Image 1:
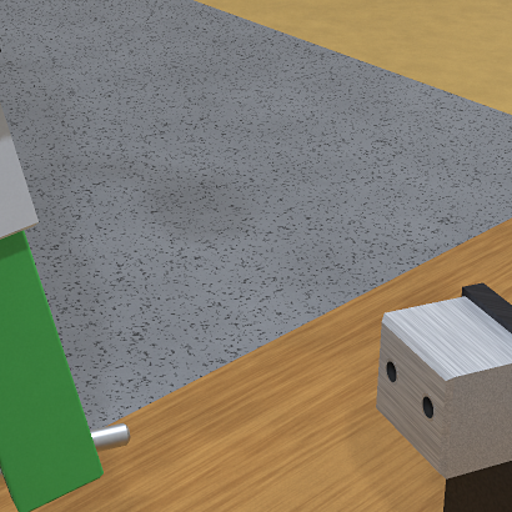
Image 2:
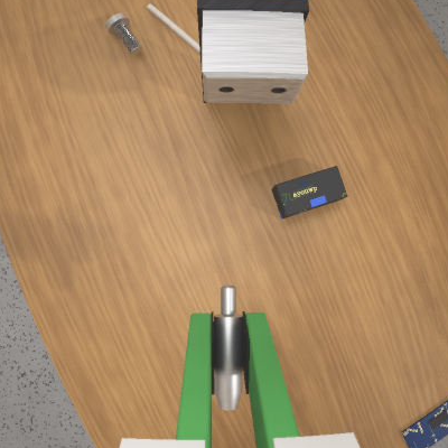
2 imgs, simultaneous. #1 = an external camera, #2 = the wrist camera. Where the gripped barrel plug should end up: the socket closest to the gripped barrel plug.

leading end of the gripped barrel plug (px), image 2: (228, 285)
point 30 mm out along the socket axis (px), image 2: (227, 165)
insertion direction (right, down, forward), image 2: [-0.01, -1.00, 0.00]
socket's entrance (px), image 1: (391, 371)
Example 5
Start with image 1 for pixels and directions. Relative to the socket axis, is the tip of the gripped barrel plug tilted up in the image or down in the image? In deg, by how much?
0 degrees
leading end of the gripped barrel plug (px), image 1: (127, 433)
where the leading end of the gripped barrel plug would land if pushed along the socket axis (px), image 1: (391, 371)
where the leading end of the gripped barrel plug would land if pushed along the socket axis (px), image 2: (226, 89)
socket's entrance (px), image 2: (226, 89)
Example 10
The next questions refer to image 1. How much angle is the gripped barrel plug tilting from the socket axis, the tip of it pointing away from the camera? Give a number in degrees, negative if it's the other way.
0
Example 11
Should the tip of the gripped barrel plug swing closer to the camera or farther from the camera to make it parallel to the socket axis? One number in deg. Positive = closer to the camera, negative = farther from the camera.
0
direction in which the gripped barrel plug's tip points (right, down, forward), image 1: [0.85, -0.08, 0.52]
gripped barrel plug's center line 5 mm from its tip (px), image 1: (107, 438)
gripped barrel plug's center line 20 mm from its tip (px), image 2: (228, 339)
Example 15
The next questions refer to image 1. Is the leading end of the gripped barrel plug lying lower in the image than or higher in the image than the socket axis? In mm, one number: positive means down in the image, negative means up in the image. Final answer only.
0.0
